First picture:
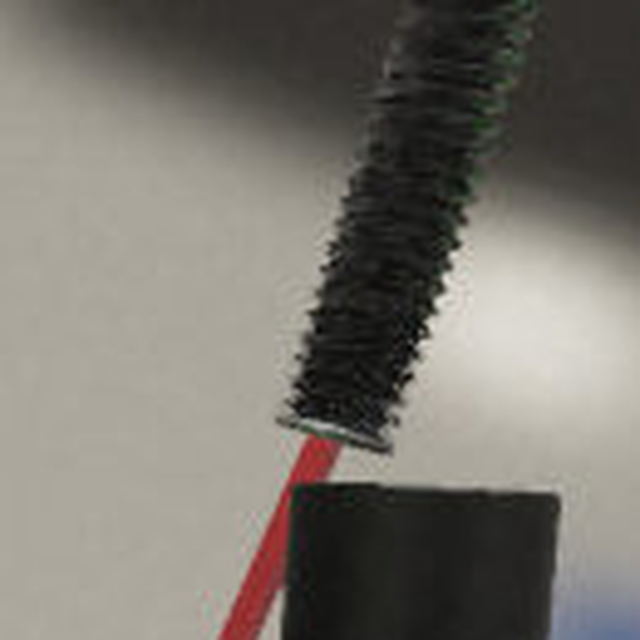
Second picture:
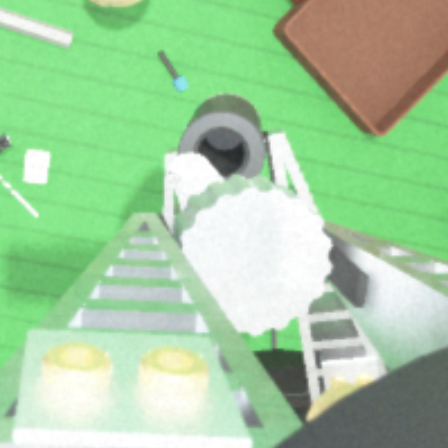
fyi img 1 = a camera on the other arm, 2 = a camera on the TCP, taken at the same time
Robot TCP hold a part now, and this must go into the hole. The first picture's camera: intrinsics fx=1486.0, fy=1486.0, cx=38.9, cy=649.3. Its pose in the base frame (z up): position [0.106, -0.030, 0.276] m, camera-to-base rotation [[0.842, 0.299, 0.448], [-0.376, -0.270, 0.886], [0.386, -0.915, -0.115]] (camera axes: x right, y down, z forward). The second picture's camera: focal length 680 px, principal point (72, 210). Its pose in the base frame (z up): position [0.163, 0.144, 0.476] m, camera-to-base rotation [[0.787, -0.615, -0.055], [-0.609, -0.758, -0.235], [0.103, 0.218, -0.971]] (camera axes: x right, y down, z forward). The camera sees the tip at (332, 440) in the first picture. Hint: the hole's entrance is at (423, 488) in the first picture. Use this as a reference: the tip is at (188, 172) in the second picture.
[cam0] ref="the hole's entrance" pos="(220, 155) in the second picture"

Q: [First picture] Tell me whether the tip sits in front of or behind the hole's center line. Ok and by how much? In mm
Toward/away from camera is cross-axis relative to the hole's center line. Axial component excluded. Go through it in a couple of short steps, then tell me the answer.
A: Tip at (332, 440), hole at (423, 488)
Gap along the axis ≈ 3.9 mm
Pushed straight in, it lands at (329, 482)
Its miss has a component of 0.9 px toward the viewer
Scale that way ≈ 0.21 px/mm
Offset = 0.9 / 0.21 = 4.3 mm
Answer: In front, 4.3 mm
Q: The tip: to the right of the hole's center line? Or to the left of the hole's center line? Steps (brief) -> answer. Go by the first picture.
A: Tip at (332, 440), hole at (423, 488)
Gap along the axis ≈ 3.9 mm
Pushed straight in, it lands at (329, 482)
Its miss has a component of 94.3 px to the left
Scale that way ≈ 10.94 px/mm
Offset = 94.3 / 10.94 = 8.6 mm
Answer: Left
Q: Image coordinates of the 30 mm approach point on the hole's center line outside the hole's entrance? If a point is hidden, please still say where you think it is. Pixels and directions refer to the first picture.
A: (448, 161)
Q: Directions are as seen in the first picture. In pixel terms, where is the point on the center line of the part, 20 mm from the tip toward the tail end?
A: (400, 225)
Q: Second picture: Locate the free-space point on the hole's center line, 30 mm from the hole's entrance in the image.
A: (216, 178)
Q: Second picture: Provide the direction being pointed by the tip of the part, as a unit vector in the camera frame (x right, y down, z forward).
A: [0.00, -0.28, 0.96]
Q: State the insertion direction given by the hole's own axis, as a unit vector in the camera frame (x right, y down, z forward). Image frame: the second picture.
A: [0.24, -0.27, 0.93]
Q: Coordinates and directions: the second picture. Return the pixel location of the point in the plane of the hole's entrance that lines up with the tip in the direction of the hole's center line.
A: (189, 169)
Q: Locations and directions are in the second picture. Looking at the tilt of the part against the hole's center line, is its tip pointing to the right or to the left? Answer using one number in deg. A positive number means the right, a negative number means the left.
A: -14
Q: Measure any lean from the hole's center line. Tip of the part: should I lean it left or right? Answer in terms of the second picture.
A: Right.
